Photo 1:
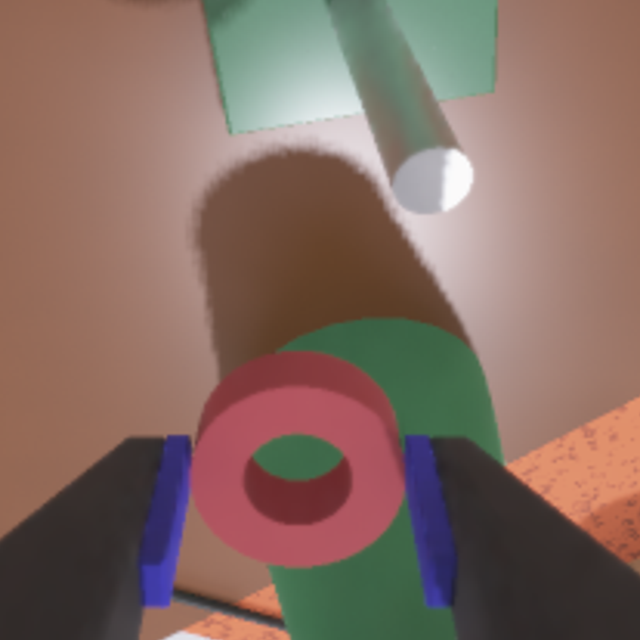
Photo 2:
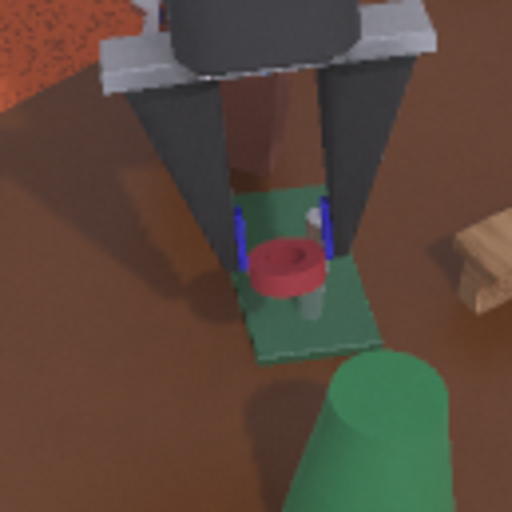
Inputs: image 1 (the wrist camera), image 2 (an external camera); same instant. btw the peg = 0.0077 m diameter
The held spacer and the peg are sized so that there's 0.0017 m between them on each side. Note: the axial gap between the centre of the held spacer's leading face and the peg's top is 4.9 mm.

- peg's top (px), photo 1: (432,182)
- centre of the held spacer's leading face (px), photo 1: (297,437)
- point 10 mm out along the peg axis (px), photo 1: (462,250)
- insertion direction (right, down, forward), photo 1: [-0.12, -0.58, 0.80]
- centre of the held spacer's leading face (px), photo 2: (288,278)
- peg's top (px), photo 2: (320,216)
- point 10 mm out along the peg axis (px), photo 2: (322,190)
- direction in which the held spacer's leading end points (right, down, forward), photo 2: [0.10, 0.79, 0.60]
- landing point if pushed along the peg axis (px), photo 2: (286,291)
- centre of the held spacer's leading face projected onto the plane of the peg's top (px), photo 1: (292,402)
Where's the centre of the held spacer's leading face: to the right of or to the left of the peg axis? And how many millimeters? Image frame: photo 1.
left, 20 mm
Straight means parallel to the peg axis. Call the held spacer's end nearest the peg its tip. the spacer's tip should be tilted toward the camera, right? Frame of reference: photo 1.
yes
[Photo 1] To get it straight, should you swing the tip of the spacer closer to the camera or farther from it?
closer
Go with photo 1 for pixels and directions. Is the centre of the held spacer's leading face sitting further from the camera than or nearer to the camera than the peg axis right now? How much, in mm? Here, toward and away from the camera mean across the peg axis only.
further, 26 mm
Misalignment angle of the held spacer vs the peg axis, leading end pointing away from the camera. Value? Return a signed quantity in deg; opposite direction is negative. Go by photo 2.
-15
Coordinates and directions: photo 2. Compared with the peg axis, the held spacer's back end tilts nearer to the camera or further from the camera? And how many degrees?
further, 15°
